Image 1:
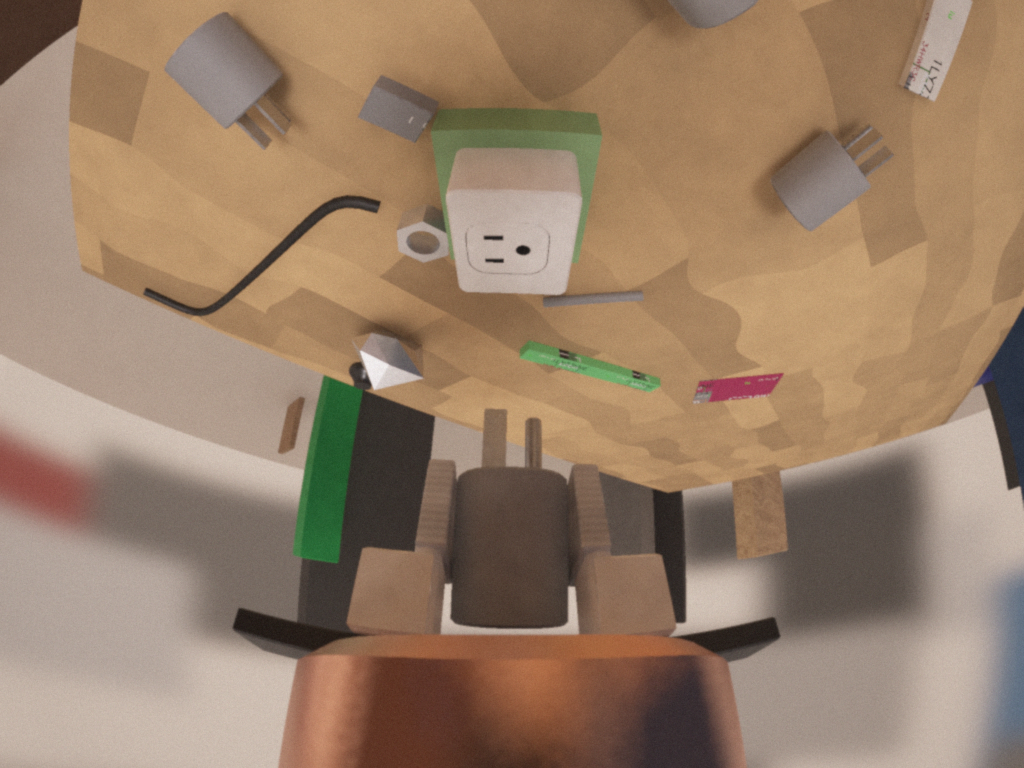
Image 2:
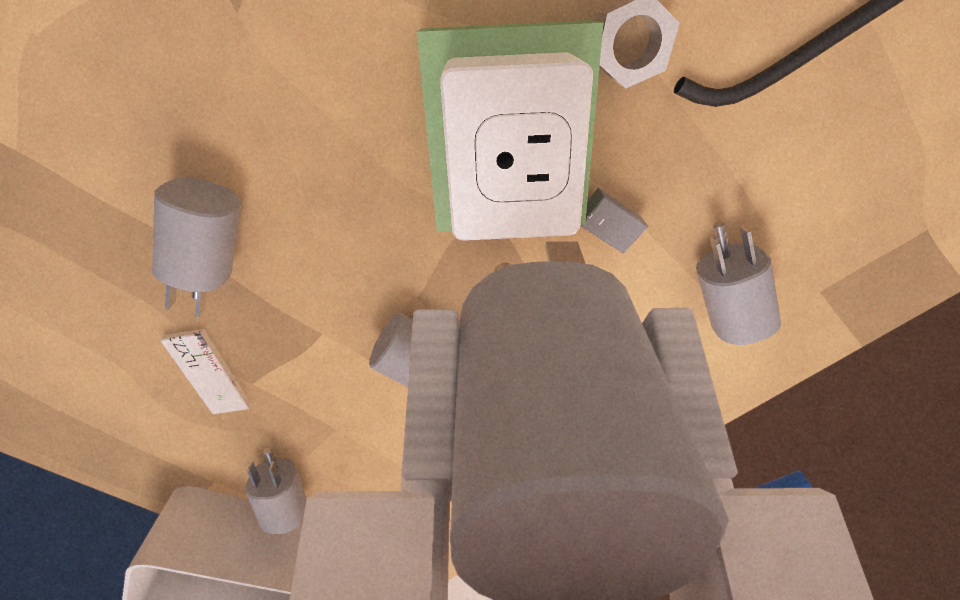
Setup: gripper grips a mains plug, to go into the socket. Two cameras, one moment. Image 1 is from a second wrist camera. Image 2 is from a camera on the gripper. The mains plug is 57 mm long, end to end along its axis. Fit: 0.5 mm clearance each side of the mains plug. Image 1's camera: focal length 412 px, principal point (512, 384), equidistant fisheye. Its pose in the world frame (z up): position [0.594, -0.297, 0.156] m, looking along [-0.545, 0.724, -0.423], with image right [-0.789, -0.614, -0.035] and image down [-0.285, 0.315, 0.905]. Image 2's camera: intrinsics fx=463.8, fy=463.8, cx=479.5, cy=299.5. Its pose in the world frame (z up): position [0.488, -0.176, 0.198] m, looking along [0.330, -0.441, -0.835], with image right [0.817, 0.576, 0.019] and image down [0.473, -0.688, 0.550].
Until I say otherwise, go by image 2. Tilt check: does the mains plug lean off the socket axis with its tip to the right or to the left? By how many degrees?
2° right
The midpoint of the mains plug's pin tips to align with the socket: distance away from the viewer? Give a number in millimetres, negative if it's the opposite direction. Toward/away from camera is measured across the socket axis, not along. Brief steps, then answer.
Image 2: tip at (533, 270), socket at (523, 159)
Image 1: tip at (513, 419), socket at (507, 249)
Let g be the gap along the axis, d the offset away from image 2's camera, and s the offset to the right in image 2
s ≈ -4.9 mm
In image 2 it looks 21.7 mm out along the axis: 0.3 g + 0.95 d + 0.05 s = 21.7
In image 1 it looks 47.6 mm out along the axis: 0.72 g - 0.66 d + 0.21 s = 47.6
Solving: g = 68.8 mm, d = 1.4 mm
=> -1.4
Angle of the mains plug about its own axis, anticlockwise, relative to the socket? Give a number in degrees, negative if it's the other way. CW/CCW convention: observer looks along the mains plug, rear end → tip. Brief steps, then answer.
Across its tip, its midline runs from (493, 270) to (572, 270)
Matched to the socket, that would run from (493, 272) to (572, 269)
So it's rolled about 2° clockwise
=> -2
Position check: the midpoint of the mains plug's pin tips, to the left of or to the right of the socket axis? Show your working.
Tip at (533, 270), socket at (523, 159)
Gap along the axis ≈ 68.3 mm
Pushed straight in, it lands at (509, 167)
Its miss has a component of 15.1 px to the left
Scale that way ≈ 3.08 px/mm
Offset = 15.1 / 3.08 = 4.9 mm
=> left
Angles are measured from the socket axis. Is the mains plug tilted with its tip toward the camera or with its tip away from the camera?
It's tilted 3° with its tip toward the camera.
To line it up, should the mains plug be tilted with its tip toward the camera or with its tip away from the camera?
Tilt it 3° with its tip away from the camera.
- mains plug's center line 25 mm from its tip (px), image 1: (511, 504)
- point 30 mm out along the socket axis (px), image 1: (503, 314)
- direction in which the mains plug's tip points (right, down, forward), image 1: [0.02, -0.88, 0.48]
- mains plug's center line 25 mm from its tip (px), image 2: (548, 353)
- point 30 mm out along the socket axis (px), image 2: (533, 192)
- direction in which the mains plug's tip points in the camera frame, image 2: [-0.01, -0.60, 0.80]
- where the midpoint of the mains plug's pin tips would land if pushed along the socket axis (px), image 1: (519, 245)
